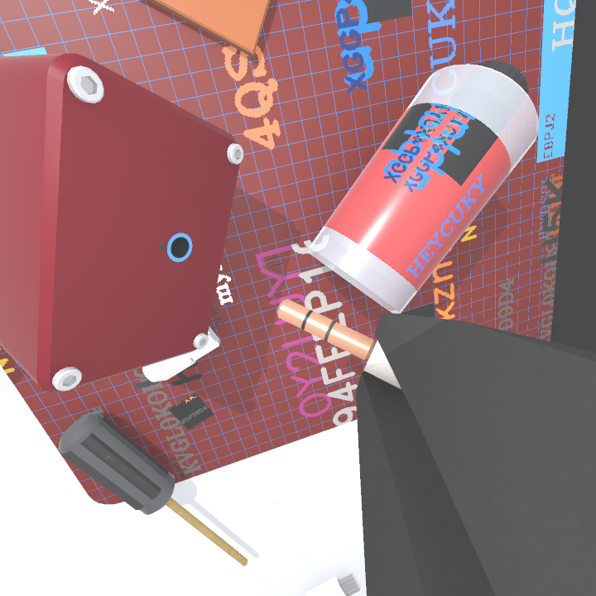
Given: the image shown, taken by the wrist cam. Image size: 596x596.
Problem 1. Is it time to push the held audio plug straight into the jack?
No. Swing the held audio plug's back end 2° toward the top of the picture and 11° to the near side, pivoting on its tip. Shift the held audio plug 5 mm toward the top of the picture and 15 mm to the near side. Then push it straight in.
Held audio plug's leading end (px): [280, 307]
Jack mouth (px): [180, 247]
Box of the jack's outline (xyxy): [170, 236, 189, 258]
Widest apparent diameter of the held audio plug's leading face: 14 px
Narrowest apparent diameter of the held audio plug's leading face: 4 px
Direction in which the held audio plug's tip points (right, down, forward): [-0.87, -0.41, 0.28]
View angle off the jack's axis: 40°
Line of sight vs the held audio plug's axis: 72°
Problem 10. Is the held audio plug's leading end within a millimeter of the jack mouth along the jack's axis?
No
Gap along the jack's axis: 33 mm
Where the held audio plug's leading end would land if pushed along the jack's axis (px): [206, 274]
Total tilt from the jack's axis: 11°
